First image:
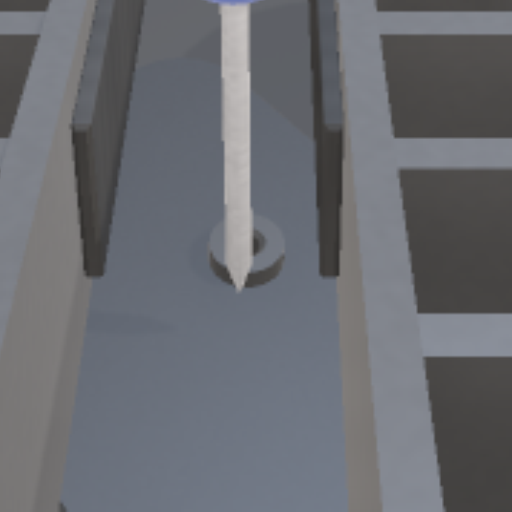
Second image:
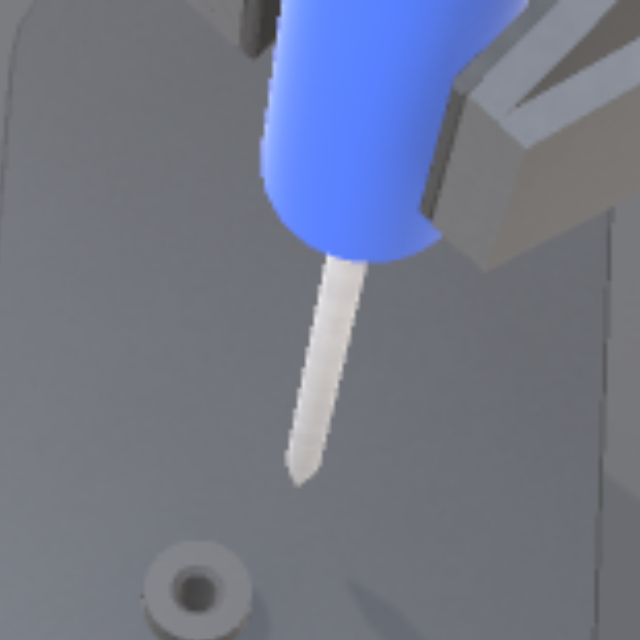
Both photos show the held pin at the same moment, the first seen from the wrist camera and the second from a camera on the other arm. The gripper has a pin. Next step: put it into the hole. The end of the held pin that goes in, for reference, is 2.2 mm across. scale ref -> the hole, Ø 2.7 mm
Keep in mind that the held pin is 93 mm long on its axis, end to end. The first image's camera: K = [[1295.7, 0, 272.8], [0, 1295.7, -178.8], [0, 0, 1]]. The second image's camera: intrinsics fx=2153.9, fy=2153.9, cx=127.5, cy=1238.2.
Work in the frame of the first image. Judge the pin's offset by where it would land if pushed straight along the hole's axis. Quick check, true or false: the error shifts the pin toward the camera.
True

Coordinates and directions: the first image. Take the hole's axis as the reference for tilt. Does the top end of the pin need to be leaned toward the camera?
Yes

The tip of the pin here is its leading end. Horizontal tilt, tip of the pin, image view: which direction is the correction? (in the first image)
Left
